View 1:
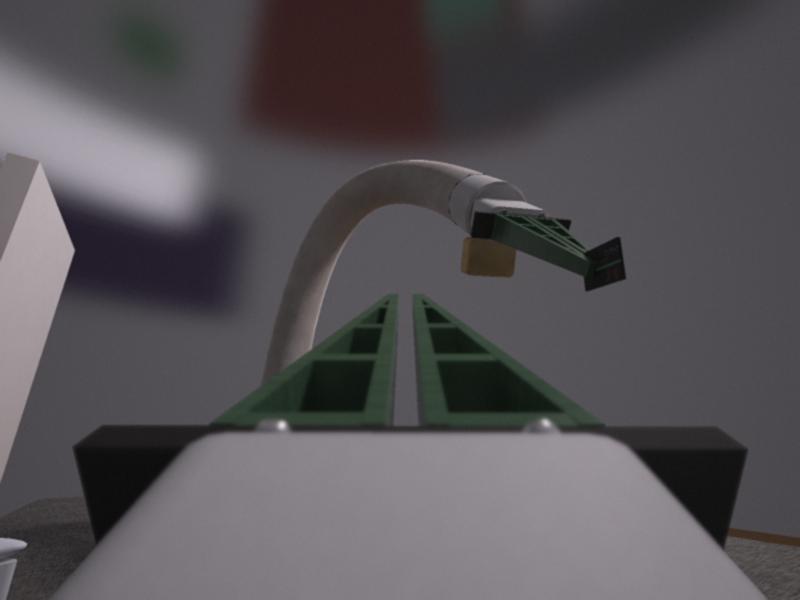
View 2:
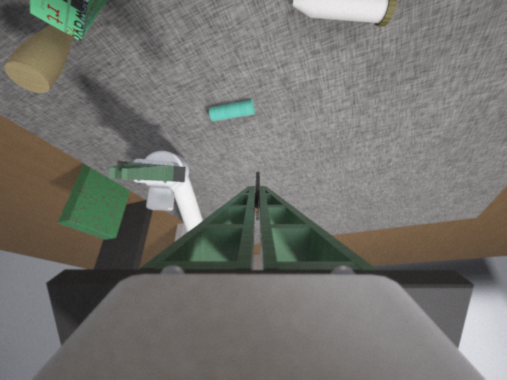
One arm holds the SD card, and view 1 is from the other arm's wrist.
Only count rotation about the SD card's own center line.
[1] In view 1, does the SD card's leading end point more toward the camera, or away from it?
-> toward
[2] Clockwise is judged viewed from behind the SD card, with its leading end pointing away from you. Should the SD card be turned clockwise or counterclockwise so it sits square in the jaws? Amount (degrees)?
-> 2.6 degrees counterclockwise
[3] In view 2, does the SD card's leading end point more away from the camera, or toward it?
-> away
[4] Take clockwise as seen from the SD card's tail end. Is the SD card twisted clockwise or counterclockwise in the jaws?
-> clockwise
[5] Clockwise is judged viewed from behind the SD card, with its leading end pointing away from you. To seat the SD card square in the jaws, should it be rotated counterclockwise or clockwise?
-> counterclockwise
